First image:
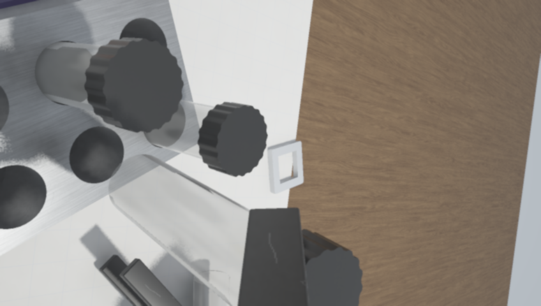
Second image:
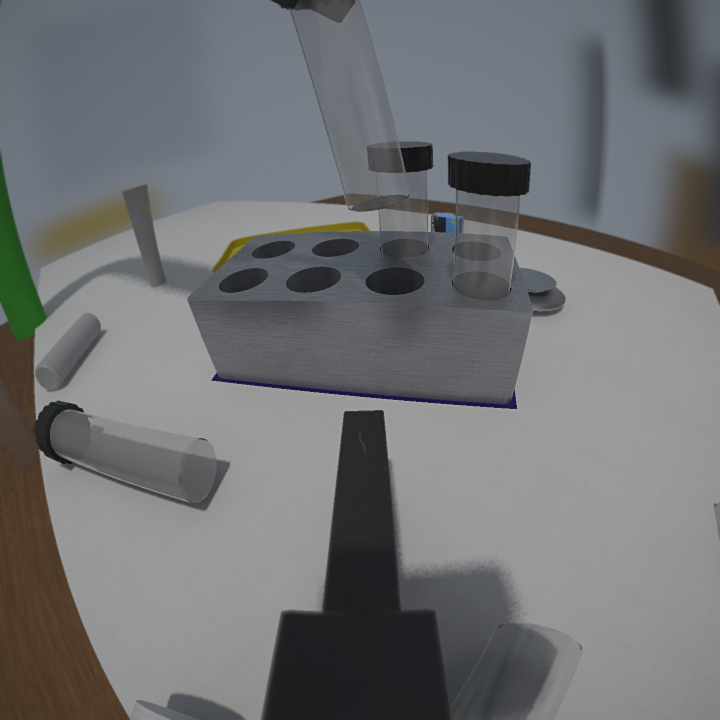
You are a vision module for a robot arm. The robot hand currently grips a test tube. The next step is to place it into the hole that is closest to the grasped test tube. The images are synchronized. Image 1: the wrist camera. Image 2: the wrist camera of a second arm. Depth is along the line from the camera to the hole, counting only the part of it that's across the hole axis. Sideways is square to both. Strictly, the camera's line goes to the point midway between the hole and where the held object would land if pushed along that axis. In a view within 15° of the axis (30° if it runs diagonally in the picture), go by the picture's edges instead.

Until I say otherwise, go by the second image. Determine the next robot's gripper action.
Swing the test tube's tail end 9° to the right and 2° toward the viewer, pivoting on its tip. Move the test tube 5.1 mm to the right and 2.6 mm away from the viewer. Then slide it straight in.
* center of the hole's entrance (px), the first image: (98, 155)
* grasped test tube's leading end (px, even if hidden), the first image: (138, 184)
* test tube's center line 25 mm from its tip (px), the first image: (165, 202)
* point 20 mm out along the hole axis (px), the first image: (119, 163)
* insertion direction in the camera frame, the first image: [-0.75, -0.19, 0.63]
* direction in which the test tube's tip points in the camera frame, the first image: [-0.64, -0.25, 0.73]
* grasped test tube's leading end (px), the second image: (379, 202)
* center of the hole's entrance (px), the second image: (394, 280)
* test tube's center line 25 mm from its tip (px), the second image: (366, 149)
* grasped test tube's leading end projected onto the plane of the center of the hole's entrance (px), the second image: (384, 283)
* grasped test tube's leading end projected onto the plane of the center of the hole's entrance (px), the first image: (92, 165)

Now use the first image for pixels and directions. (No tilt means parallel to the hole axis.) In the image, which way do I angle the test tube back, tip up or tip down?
Tip down

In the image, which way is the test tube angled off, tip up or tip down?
Tip up
